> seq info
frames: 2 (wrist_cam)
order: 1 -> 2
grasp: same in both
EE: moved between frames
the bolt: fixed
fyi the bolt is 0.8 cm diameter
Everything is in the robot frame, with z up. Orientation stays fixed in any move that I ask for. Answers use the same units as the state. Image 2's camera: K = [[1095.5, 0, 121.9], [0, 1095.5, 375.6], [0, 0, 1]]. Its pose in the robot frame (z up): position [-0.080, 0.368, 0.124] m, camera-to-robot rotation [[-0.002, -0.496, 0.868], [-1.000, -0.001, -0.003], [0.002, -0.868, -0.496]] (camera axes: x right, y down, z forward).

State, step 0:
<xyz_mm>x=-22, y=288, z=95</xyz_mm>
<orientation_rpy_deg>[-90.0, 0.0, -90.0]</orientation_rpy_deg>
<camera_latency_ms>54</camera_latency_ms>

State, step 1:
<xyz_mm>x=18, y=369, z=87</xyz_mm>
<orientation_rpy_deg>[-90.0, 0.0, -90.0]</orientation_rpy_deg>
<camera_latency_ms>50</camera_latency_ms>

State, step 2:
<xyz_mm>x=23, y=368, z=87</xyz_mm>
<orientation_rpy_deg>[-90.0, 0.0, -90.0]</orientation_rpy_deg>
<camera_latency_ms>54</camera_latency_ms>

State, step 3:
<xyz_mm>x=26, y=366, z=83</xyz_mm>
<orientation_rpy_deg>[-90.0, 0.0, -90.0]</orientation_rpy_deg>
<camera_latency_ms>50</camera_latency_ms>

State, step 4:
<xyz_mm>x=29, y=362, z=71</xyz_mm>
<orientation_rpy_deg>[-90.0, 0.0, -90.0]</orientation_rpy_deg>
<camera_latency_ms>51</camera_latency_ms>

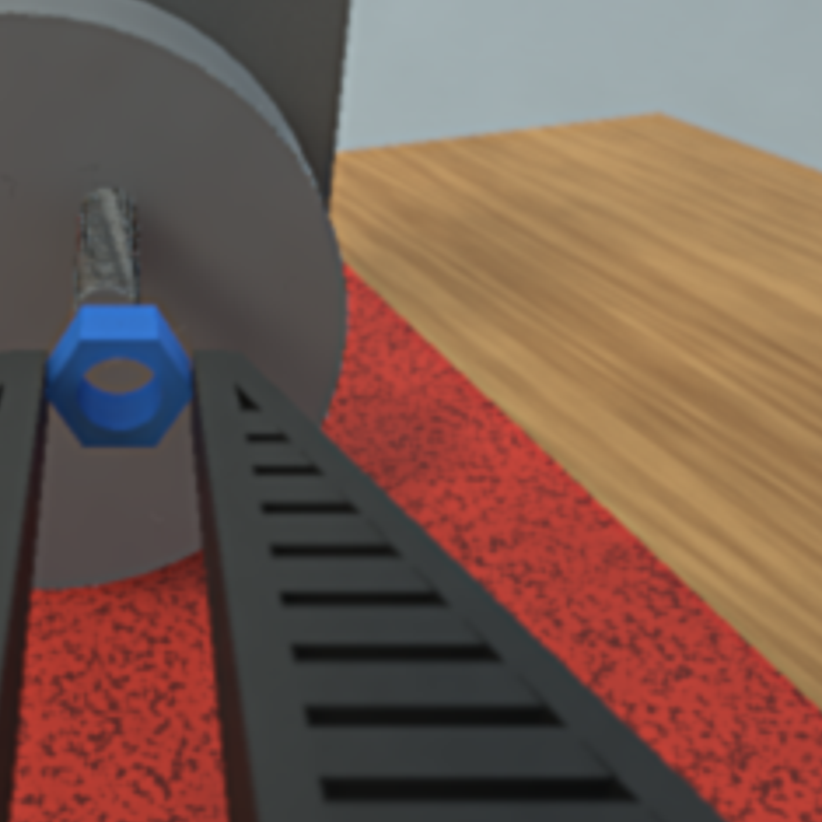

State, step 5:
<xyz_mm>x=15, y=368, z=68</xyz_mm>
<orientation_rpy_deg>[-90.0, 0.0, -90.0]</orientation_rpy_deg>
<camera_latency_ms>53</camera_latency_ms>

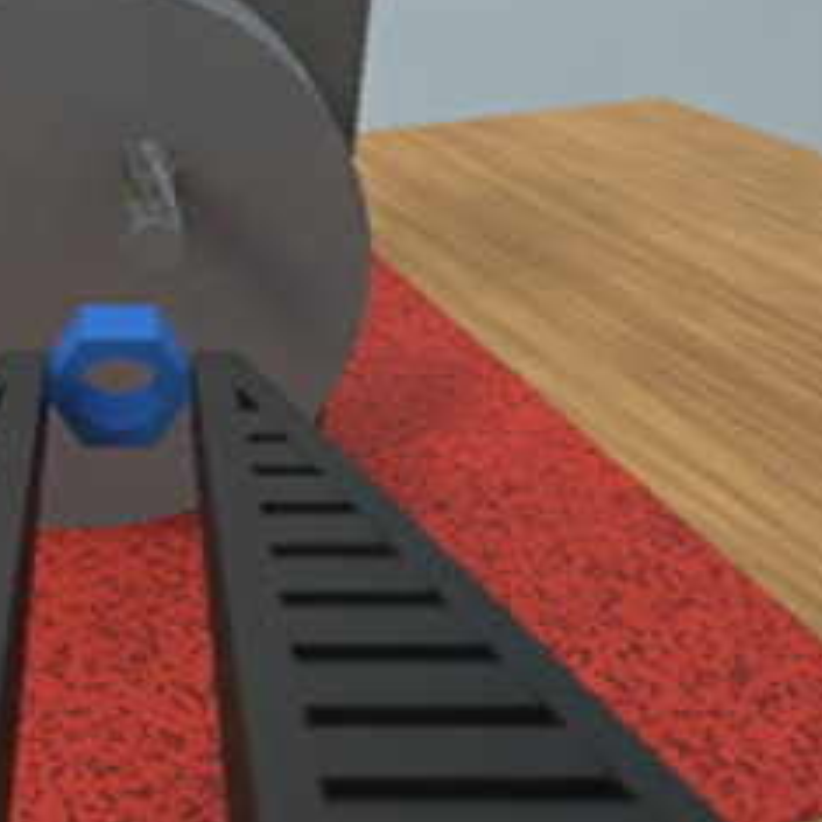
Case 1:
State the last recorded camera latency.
53 ms
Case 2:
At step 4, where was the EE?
x=29, y=362, z=71
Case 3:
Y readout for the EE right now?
368
